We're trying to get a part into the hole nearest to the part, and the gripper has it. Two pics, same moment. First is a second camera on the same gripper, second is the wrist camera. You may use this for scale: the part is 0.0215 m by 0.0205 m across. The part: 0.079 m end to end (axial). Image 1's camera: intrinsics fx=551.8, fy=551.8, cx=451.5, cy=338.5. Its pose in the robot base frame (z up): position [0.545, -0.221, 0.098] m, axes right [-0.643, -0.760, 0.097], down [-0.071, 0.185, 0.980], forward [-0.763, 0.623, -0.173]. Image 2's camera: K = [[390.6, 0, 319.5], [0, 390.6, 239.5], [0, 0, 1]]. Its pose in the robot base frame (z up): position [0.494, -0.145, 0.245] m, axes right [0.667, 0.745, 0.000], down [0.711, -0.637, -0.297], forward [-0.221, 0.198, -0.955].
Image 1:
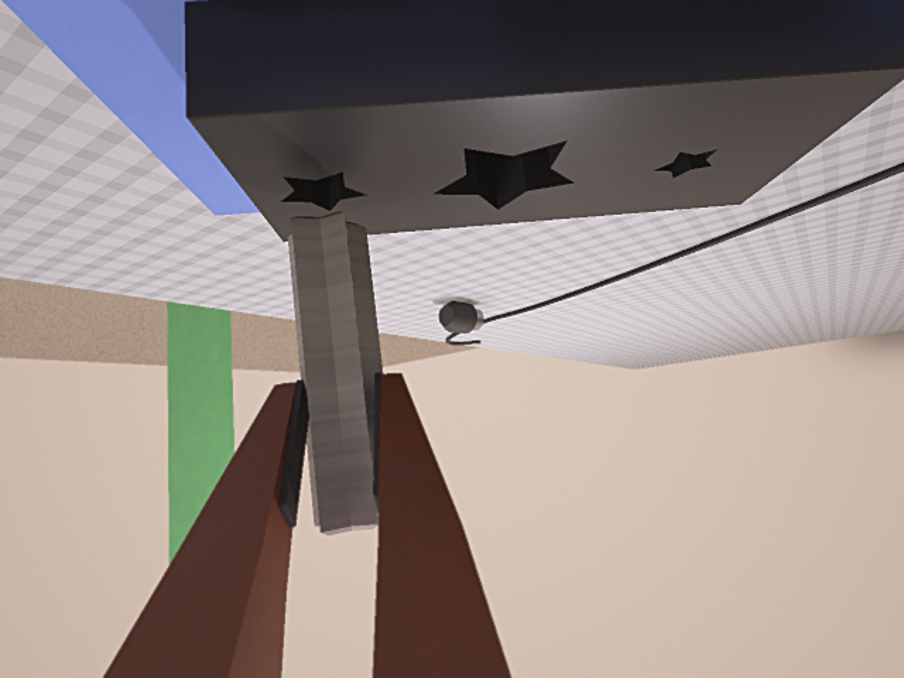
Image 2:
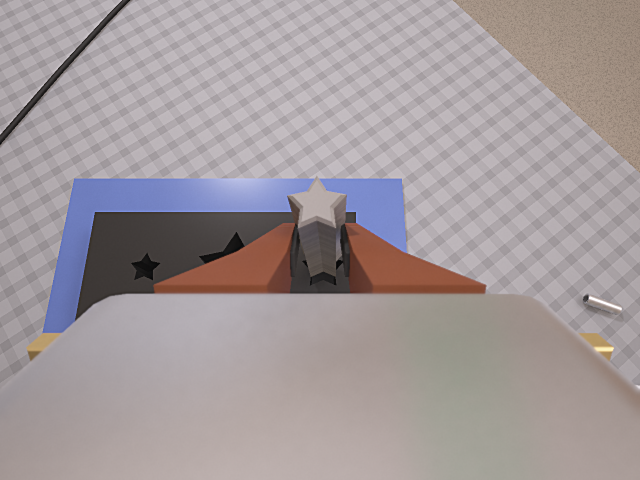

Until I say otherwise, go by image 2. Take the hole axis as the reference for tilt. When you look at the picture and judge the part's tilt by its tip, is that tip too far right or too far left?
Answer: The tip is too far right.

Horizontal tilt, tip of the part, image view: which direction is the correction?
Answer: Left

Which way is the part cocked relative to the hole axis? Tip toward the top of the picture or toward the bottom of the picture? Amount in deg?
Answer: 1° down

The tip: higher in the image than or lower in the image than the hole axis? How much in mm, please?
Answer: 2 mm higher

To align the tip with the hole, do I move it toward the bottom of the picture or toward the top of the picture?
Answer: down

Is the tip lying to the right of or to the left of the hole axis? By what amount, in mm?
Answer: 0 mm

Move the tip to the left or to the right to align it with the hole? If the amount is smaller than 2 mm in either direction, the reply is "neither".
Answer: neither

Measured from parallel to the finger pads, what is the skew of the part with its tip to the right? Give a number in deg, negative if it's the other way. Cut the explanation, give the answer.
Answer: 2
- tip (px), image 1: (324, 223)
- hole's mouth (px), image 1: (321, 192)
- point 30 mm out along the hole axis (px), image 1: (327, 301)
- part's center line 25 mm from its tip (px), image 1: (333, 314)
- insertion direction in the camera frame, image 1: [-0.10, -0.98, 0.17]
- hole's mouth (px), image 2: (323, 267)
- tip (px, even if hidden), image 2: (323, 260)
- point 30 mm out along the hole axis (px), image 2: (323, 253)
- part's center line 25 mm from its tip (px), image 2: (321, 247)
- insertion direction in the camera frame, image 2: [0.00, 0.30, 0.95]
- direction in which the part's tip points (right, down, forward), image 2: [0.04, 0.31, 0.95]
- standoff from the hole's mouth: 8 mm
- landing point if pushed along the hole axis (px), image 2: (323, 264)
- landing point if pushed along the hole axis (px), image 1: (322, 195)

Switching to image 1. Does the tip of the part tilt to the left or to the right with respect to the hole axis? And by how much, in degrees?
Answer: 2° left

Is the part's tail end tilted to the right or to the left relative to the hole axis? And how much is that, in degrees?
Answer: 2° right
